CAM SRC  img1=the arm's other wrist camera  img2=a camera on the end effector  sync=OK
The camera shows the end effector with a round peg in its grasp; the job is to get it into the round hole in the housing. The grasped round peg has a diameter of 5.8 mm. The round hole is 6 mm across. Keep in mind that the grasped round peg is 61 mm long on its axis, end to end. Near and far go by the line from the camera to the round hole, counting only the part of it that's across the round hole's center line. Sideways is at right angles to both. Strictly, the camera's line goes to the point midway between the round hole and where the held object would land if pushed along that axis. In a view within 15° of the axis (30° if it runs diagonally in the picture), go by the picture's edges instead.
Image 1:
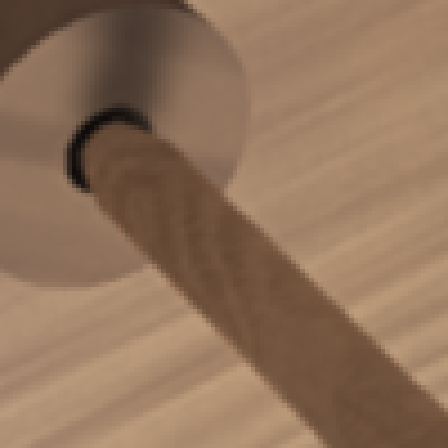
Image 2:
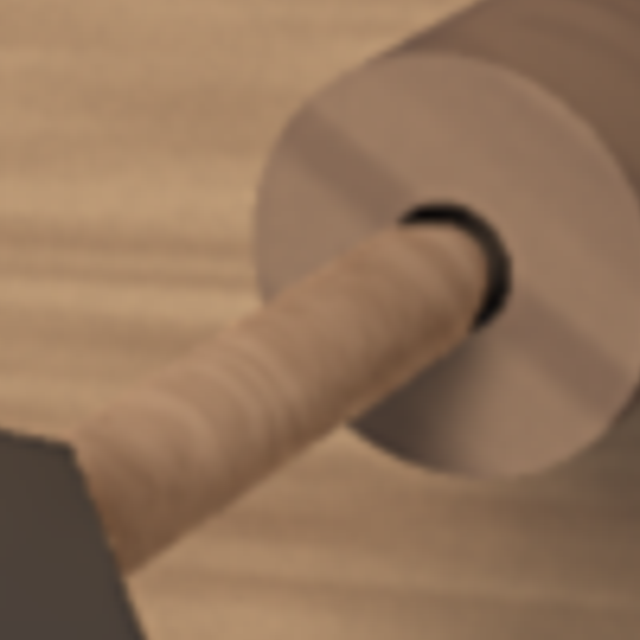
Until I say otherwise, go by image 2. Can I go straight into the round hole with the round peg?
Yes. It's lined up and straight, so guide it straight in.
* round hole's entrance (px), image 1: (109, 150)
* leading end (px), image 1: (111, 151)
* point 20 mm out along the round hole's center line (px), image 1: (280, 322)
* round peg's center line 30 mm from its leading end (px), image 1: (378, 421)
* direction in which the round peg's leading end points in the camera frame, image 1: [-0.58, -0.47, 0.67]
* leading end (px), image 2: (447, 268)
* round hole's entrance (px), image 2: (449, 267)
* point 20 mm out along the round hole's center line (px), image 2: (237, 410)
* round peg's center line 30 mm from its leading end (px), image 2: (111, 493)
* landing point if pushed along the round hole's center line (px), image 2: (448, 267)
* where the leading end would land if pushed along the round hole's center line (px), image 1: (110, 150)
